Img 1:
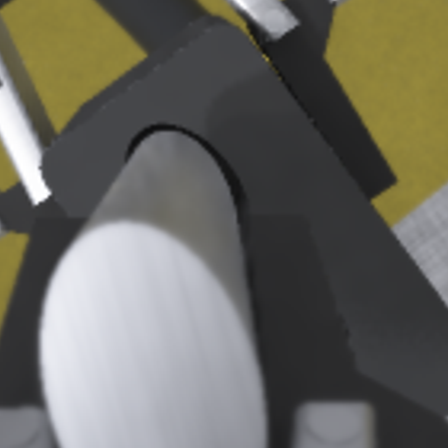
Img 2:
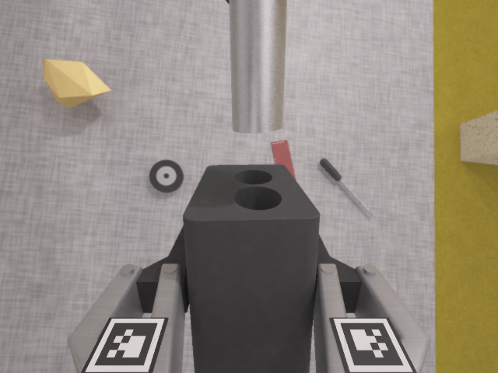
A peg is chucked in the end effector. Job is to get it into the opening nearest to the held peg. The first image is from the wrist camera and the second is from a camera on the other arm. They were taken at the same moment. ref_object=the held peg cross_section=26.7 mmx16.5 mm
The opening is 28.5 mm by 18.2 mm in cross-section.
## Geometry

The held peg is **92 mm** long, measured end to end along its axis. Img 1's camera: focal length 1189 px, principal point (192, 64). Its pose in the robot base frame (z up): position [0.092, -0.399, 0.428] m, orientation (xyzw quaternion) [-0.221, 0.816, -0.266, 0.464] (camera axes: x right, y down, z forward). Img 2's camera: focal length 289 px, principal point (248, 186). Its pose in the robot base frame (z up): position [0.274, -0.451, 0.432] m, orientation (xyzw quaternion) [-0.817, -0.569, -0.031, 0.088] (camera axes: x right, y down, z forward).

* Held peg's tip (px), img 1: (181, 214)
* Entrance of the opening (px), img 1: (188, 194)
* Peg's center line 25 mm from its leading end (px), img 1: (177, 242)
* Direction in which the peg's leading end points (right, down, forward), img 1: [0.02, -0.02, 1.00]
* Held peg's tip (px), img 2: (258, 127)
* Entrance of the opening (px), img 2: (257, 196)
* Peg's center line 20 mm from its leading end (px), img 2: (258, 65)
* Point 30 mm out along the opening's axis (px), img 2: (257, 115)
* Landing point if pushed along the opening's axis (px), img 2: (258, 198)
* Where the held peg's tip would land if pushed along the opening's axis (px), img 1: (181, 186)
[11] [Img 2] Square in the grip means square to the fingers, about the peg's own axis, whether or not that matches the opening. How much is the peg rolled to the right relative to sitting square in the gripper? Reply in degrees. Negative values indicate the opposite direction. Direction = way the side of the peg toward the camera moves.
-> 15
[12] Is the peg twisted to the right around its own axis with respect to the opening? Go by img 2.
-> No
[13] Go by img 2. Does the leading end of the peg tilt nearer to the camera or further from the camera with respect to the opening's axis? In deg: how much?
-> 3° further
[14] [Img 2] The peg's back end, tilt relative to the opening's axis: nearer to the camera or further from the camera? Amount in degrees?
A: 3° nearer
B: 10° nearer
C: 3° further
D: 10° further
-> A
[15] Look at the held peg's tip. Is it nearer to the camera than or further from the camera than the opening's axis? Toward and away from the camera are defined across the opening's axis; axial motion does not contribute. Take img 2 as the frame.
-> Nearer
